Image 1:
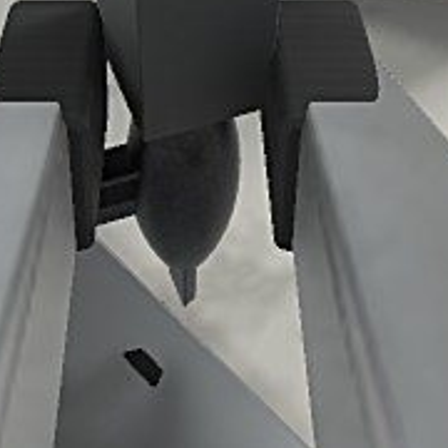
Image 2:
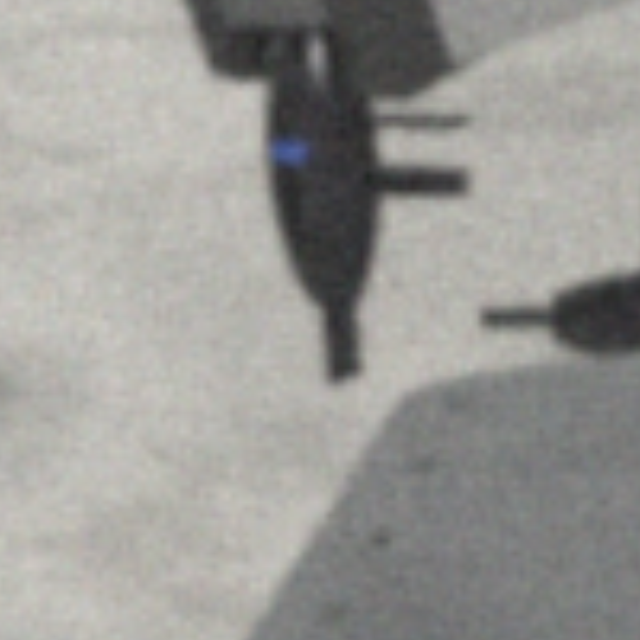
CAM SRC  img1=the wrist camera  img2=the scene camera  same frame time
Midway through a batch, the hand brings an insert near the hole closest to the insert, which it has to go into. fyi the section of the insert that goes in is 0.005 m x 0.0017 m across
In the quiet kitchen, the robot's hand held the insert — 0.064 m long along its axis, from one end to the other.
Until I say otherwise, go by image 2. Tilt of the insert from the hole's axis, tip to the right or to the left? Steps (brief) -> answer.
Tip at x=342, y=380
30 mm back along its center line: x=314, y=57
If it were straight, that would be at x=289, y=60
The difference has a component of 25.0 px to the right
At about 11.16 px/mm, that's 25.0 / 11.16 = 2.2 mm
Its back end leans asin(2.2 / 30) = 4° that way, so its tip points to the left
Final answer: left

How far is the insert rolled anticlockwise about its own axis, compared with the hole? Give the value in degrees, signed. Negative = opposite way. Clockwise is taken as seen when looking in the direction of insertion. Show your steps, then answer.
Across its tip, its midline runs from x=334, y=380 to x=350, y=380
Matched to the hole, that would run from x=333, y=380 to x=352, y=380
So it's rolled about 21° clockwise
Final answer: -21

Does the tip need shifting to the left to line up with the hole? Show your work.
Tip at x=342, y=380, hole at x=421, y=467
Gap along the axis ≈ 9.1 mm
Pushed straight in, it lands at x=358, y=476
Its miss has a component of 63.8 px to the left
Scale that way ≈ 11.0 px/mm
Offset = 63.8 / 11.0 = 5.8 mm
Final answer: no
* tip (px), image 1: x=183, y=286
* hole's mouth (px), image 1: x=145, y=365
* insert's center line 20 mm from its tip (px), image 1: x=183, y=174
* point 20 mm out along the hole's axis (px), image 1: x=148, y=258
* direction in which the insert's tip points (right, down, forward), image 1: [0.00, 0.65, 0.76]
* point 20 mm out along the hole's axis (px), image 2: x=387, y=256
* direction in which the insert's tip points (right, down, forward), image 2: [0.11, 0.97, 0.21]
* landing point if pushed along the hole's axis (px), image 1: x=180, y=333

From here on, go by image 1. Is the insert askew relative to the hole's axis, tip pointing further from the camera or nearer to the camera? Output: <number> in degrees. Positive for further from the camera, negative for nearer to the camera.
4

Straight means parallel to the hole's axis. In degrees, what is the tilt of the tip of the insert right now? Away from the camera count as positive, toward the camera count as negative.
+4°

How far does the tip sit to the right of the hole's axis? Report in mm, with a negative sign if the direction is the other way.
3.8

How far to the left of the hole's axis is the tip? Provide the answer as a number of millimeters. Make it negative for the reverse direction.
-3.8
